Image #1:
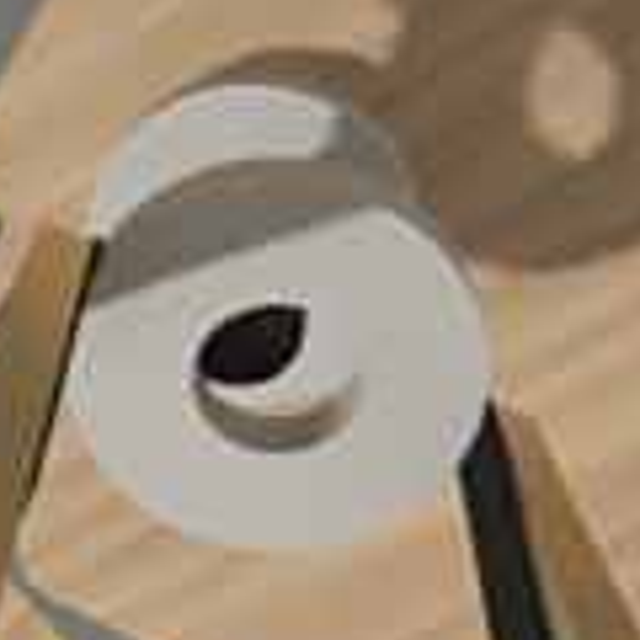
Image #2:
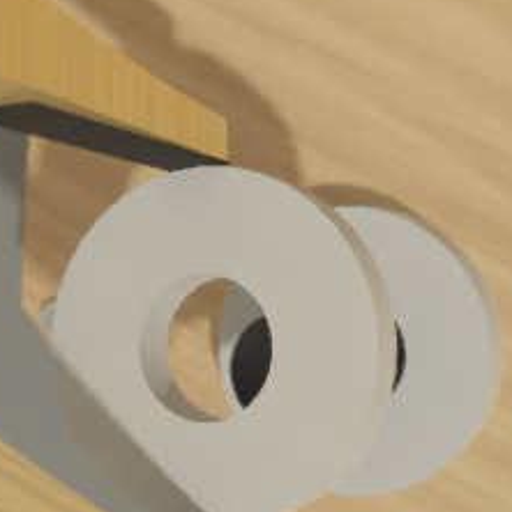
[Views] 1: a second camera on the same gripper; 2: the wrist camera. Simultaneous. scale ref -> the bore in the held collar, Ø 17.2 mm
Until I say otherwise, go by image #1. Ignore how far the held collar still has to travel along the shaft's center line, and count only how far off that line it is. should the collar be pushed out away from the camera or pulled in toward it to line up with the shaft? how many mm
pushed out away from the camera, 2.1 mm
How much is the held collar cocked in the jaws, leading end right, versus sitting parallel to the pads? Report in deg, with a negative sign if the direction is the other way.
0
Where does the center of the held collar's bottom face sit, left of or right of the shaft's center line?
Right
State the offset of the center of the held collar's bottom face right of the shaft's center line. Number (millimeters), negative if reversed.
4.8
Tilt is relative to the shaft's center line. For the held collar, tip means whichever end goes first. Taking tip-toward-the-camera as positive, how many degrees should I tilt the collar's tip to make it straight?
-4 degrees
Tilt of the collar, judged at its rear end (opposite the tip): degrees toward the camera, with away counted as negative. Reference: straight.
-4°
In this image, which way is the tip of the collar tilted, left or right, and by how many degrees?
Left, 5 degrees
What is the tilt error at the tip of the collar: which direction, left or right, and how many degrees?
Left, 5°
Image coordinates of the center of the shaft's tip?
(235, 324)
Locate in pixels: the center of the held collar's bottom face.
(277, 346)
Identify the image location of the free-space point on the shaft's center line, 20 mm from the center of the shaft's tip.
(215, 407)
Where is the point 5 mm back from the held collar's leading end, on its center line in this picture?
(277, 370)
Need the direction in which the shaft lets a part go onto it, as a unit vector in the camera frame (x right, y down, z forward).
[0.07, -0.43, 0.90]
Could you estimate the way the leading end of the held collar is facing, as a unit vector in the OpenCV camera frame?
[0.00, -0.50, 0.87]
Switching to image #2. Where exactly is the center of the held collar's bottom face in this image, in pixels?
(229, 347)
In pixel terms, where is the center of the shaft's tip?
(284, 373)
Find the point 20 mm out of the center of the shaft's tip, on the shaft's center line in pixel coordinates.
(209, 396)
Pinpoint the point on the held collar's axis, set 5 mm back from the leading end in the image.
(211, 348)
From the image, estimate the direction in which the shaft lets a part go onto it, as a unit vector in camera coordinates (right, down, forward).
[0.29, -0.08, 0.95]
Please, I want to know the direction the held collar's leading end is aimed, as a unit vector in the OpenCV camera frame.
[0.25, 0.02, 0.97]
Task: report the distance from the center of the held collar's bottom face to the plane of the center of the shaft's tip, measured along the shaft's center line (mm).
8.1 mm
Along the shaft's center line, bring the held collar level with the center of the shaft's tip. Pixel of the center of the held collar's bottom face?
(259, 340)
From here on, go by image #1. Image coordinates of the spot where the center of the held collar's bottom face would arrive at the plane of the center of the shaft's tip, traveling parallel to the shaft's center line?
(282, 316)
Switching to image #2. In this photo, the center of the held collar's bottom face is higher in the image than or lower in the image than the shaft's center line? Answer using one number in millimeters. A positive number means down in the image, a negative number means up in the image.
-4.8
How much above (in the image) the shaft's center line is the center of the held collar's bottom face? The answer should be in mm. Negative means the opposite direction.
4.8
